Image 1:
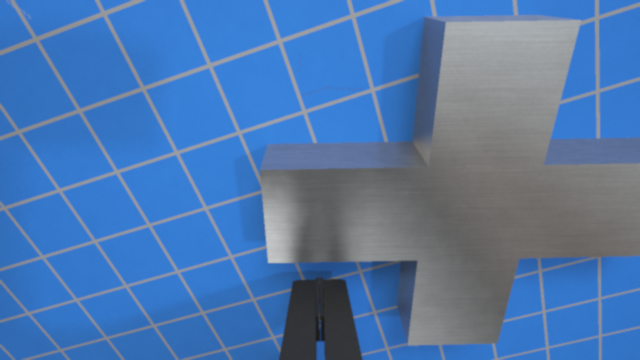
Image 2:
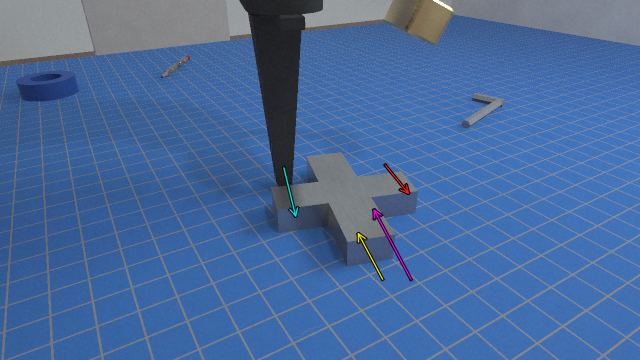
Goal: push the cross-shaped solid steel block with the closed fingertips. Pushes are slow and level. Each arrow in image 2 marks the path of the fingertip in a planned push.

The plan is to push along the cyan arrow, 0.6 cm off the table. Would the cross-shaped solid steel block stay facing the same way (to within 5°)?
No.
